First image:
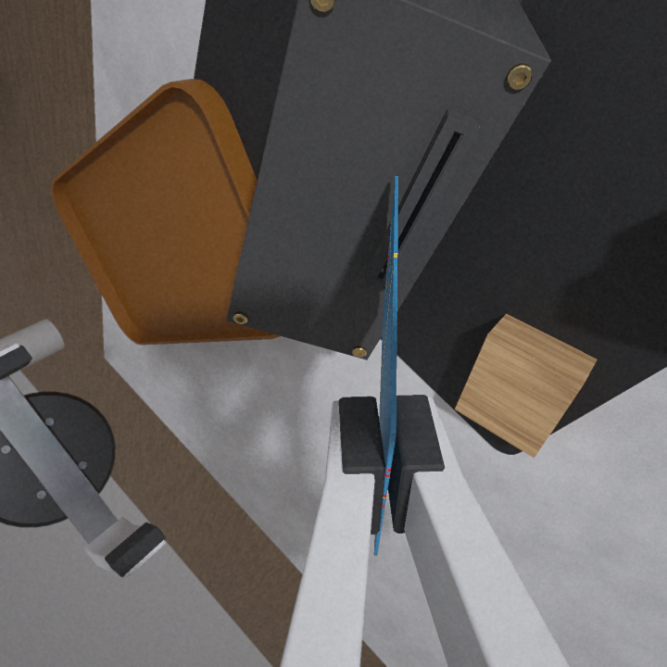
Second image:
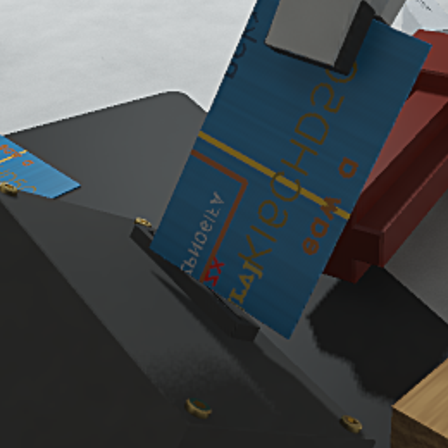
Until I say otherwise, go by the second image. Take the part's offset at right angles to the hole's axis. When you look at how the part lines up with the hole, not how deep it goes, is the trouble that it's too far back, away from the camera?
No
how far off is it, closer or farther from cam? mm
closer, 12.2 mm
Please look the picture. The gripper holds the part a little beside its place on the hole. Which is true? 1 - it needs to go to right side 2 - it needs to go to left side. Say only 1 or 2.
2
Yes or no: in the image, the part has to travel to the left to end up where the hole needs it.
Yes
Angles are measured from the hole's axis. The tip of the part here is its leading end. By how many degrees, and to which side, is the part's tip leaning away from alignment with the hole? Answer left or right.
2 degrees, right
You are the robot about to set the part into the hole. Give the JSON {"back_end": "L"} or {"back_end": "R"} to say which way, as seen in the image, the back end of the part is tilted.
{"back_end": "L"}
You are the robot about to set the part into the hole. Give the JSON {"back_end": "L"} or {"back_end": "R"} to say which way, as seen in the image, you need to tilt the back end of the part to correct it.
{"back_end": "R"}
